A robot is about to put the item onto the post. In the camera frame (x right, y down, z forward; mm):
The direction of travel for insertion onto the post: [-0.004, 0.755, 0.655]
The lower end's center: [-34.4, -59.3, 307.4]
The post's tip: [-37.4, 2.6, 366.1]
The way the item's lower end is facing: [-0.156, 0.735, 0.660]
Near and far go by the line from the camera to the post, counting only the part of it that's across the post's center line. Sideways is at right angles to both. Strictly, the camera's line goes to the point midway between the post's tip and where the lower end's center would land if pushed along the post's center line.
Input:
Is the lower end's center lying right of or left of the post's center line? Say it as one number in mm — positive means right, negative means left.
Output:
2.2
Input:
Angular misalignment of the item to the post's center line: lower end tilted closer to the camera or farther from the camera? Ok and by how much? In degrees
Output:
farther, 2 degrees
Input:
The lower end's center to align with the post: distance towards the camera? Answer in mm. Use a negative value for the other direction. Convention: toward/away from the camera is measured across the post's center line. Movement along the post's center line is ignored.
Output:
-4.1
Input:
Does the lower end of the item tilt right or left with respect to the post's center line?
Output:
left
